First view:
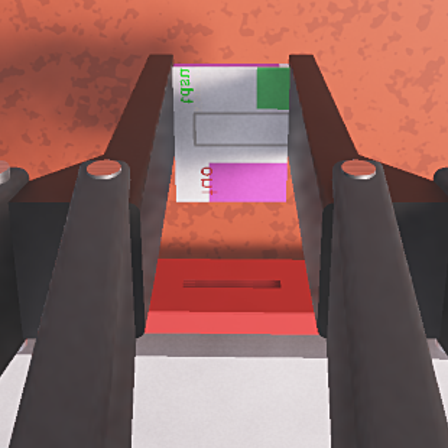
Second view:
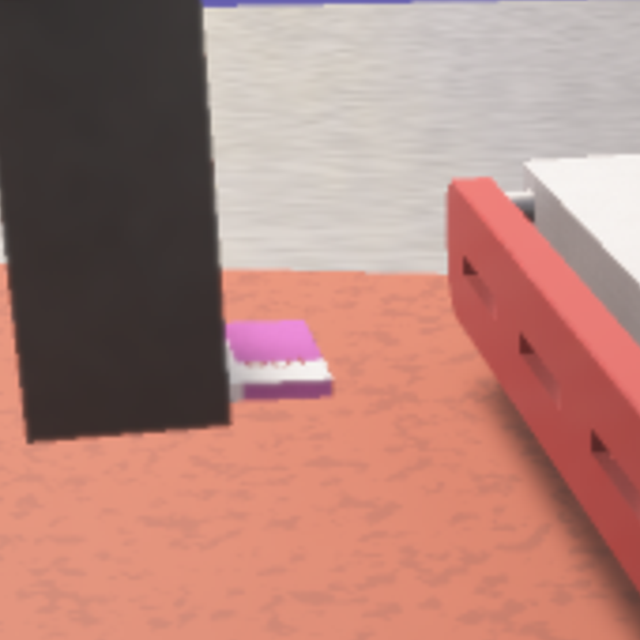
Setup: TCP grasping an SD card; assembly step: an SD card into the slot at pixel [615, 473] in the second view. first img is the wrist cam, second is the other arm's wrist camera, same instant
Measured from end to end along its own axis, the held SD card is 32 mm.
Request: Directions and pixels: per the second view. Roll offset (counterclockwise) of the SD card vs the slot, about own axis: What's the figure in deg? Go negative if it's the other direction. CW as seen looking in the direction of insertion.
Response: +1
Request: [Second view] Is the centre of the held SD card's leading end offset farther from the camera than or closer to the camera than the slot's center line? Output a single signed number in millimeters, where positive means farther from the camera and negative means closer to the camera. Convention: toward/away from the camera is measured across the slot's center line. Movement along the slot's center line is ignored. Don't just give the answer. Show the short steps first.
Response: The second view: leading end at (318, 357), slot at (615, 473)
The first view: leading end at (231, 199), slot at (231, 283)
Let g be the gap along the axis, d the offset away from the second view's camera, and s the offset downward in the second view
s ≈ -16.4 mm
In the second view it looks 32.4 mm out along the axis: 0.97 g + 0.23 d + 0.01 s = 32.4
In the first view it looks -0.2 mm across the axis (right is positive): 0.95 d - 0.32 s = -0.2
Solving: g = 34.9 mm, d = -5.7 mm
Final answer: -5.7
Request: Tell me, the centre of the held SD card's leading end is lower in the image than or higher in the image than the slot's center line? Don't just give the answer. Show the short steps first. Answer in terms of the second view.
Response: Leading end at (318, 357), slot at (615, 473)
Gap along the axis ≈ 34.7 mm
Pushed straight in, it lands at (615, 333)
Its miss has a component of 140.3 px up in the image
Scale that way ≈ 8.57 px/mm
Offset = 140.3 / 8.57 = 16.4 mm
Final answer: Higher
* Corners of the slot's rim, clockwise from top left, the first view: (183, 279), (280, 280), (281, 288), (182, 287)
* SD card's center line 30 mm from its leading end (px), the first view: (231, 74)
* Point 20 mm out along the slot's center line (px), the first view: (231, 215)
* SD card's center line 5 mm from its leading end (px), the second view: (274, 359)
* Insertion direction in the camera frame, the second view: [0.98, -0.11, 0.18]
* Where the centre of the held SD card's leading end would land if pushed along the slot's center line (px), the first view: (231, 329)
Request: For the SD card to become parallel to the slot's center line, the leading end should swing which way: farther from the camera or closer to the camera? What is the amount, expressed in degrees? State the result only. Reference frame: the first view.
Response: Closer, 2°
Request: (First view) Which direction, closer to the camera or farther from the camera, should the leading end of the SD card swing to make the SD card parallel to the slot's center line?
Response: Closer
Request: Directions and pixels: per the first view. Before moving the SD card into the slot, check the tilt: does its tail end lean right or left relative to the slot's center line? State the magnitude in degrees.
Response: 0°
